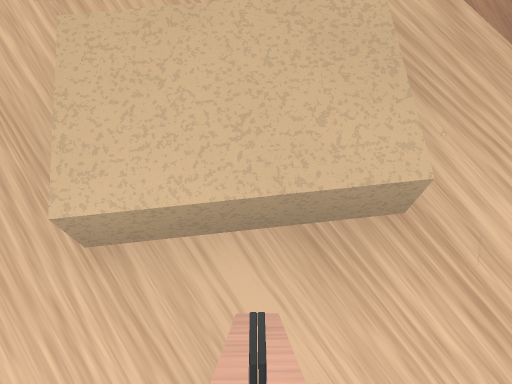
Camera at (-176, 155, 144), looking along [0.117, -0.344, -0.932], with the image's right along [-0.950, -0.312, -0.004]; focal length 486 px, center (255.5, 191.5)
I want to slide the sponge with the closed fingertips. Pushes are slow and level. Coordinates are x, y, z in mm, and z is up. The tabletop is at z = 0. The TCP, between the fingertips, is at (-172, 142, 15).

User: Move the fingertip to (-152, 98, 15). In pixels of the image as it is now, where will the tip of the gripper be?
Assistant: (238, 154)

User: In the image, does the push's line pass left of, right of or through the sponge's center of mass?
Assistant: Through it

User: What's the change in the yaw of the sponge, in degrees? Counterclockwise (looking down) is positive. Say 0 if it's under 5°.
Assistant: 0
